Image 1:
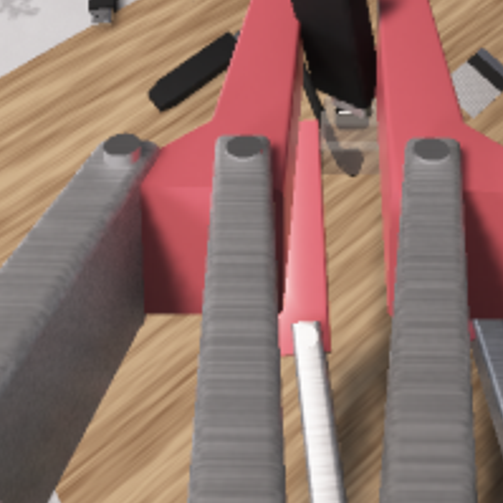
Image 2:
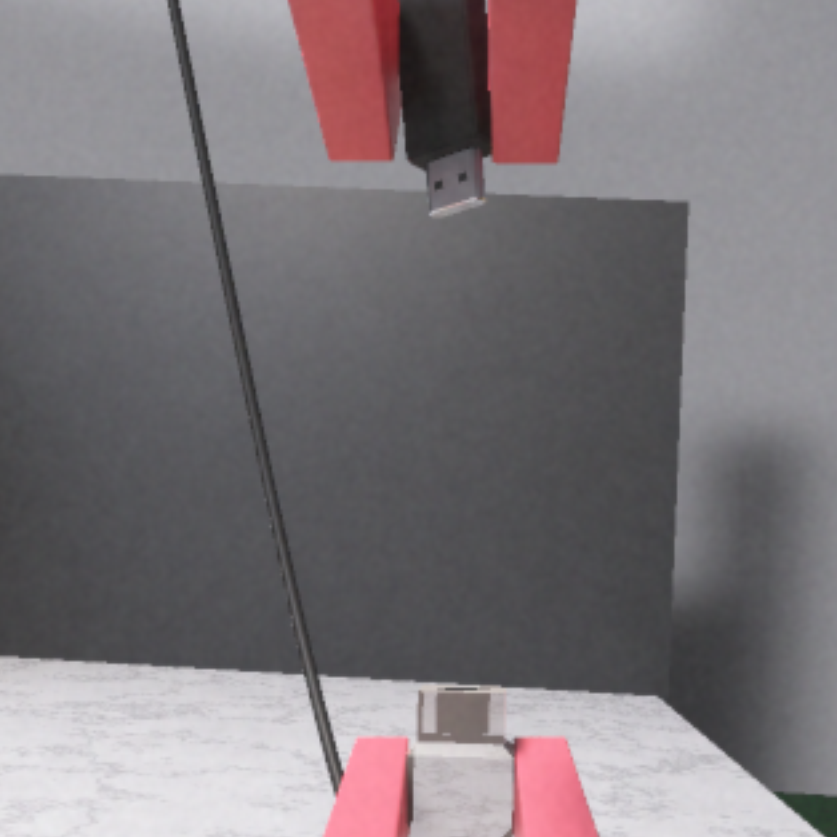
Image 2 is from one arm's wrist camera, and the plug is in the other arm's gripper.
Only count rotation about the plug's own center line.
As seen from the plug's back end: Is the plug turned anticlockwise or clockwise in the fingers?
Clockwise

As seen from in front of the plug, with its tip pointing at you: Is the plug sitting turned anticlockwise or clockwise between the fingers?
Anticlockwise

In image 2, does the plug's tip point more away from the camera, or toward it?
Toward

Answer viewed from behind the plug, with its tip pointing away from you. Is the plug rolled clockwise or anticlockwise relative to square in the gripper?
Clockwise

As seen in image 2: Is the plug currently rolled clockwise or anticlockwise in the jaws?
Anticlockwise
